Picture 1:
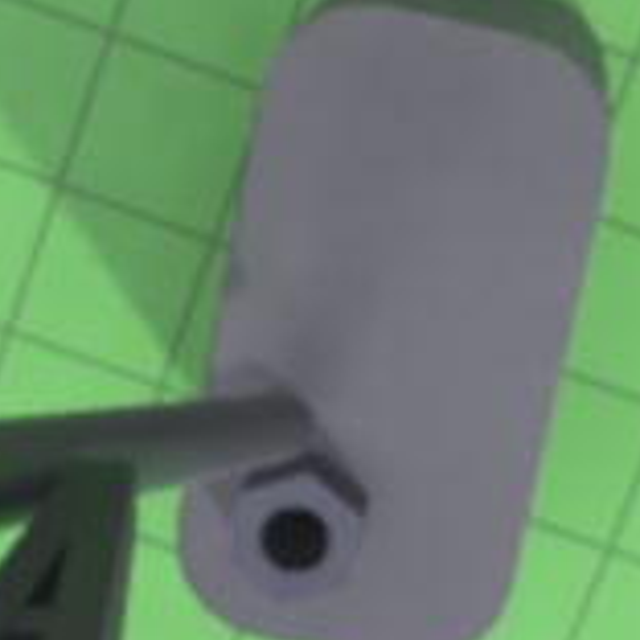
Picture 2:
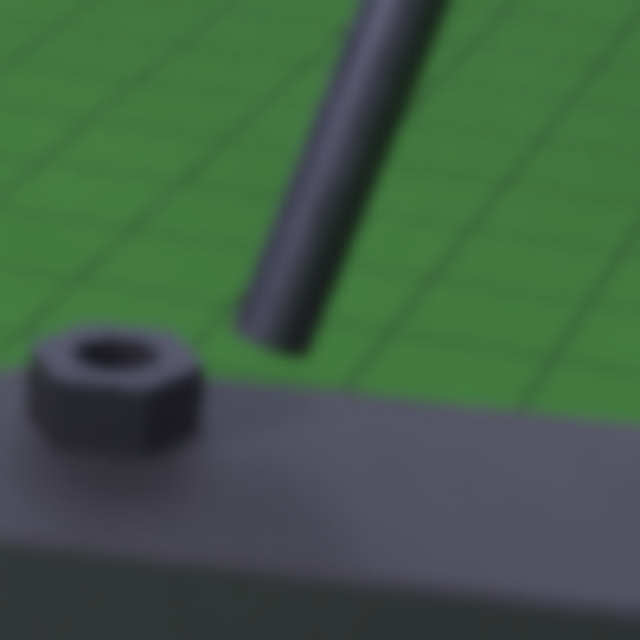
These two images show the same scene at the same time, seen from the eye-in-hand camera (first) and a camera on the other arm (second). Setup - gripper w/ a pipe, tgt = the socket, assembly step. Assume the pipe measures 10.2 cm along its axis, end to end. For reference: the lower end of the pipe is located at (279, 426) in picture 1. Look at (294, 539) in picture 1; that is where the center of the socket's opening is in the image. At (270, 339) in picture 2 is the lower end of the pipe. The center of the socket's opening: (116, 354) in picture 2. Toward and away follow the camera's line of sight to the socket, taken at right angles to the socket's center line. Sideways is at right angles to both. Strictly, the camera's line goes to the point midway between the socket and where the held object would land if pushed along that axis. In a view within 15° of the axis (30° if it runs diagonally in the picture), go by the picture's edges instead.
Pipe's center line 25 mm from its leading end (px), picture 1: (224, 436)
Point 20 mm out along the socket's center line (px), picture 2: (126, 138)
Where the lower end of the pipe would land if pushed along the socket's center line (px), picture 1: (281, 422)
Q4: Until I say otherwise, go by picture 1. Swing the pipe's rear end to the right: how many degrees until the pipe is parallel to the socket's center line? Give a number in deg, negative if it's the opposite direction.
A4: 10
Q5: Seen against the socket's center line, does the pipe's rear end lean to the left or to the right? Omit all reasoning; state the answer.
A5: Left
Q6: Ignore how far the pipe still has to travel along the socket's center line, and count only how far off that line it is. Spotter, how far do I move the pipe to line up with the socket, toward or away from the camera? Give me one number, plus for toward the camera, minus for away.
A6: -12.2 mm
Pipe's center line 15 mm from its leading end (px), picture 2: (332, 185)
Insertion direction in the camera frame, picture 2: [-0.05, 0.92, 0.38]
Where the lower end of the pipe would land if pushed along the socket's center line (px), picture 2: (269, 353)
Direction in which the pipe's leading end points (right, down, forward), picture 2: [-0.35, 0.89, 0.29]
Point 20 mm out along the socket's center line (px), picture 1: (267, 619)
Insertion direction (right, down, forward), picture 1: [0.00, -0.20, 0.98]
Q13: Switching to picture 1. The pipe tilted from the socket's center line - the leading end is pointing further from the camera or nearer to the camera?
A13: Further
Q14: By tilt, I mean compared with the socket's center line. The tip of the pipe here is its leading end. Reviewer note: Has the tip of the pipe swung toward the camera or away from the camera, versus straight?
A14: The tip has swung 15° away from the camera.
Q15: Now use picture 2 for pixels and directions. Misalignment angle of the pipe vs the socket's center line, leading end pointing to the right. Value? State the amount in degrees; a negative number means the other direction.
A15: -18
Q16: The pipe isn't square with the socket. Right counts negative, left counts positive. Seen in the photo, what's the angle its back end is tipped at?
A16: -18°
